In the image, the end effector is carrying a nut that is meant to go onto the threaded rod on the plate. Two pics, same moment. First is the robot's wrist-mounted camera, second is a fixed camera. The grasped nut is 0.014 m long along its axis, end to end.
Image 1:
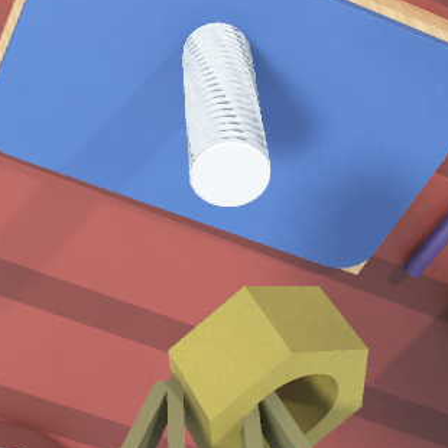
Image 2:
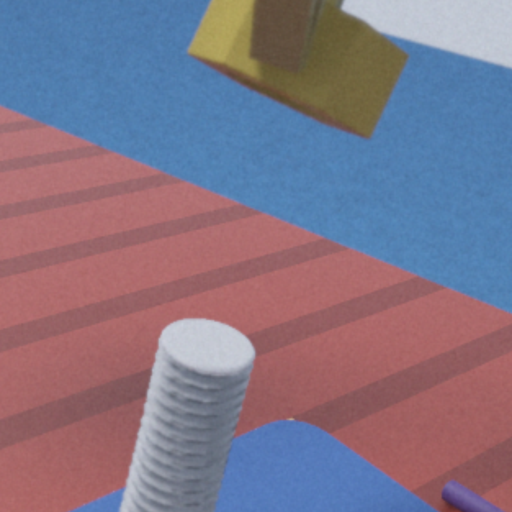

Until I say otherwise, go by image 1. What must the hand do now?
Tilt the nut's rear end 24° to the left and 10° toward the viewer, pivoting on its leading end. Move the nut 1 mm to the right and 1 mm toward the viewer. Then slide it straight on.
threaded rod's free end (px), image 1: (230, 176)
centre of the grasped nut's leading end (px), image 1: (244, 345)
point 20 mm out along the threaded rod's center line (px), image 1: (238, 243)
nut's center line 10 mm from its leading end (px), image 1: (277, 394)
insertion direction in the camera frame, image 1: [0.01, -0.57, 0.82]
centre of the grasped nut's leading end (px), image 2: (277, 97)
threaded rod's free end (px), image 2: (208, 342)
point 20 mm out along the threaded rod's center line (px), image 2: (236, 233)
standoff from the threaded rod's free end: 43 mm
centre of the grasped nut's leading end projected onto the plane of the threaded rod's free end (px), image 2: (215, 347)
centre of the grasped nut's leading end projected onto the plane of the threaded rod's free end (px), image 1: (226, 181)
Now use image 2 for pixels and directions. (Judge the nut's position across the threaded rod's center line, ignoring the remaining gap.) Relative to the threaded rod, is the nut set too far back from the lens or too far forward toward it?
Too far forward toward the lens, 1 mm.
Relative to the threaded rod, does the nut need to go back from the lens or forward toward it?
Back from the lens, 1 mm.
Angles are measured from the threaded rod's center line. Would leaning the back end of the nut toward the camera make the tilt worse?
No
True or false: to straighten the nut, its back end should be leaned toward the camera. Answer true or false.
true
